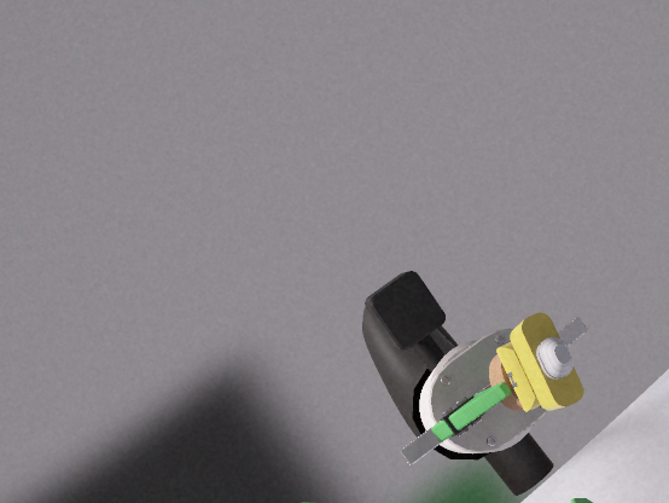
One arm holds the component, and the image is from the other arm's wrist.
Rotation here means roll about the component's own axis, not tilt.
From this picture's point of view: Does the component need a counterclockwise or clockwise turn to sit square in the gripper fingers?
Counterclockwise
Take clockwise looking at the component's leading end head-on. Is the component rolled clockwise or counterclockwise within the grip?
Clockwise
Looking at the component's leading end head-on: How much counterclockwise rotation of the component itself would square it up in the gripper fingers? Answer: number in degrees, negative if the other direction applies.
11.9
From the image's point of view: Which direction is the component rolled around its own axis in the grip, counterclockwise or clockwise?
Clockwise
